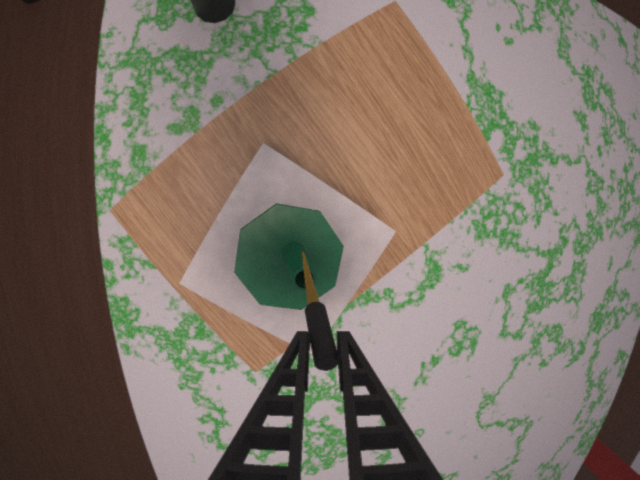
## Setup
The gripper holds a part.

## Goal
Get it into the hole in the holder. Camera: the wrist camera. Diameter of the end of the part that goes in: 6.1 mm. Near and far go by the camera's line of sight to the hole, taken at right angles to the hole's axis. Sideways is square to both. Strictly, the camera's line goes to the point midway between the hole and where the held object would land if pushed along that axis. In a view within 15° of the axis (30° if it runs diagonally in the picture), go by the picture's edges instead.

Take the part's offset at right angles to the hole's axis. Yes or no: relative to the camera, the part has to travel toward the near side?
No

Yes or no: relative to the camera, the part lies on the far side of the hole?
No

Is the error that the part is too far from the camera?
No

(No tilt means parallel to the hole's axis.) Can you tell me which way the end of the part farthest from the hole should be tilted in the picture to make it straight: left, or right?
Right

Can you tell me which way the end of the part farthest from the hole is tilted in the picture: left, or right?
Left

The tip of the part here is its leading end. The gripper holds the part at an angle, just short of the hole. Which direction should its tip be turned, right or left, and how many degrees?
Left, 7 degrees

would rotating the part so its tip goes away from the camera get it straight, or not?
yes
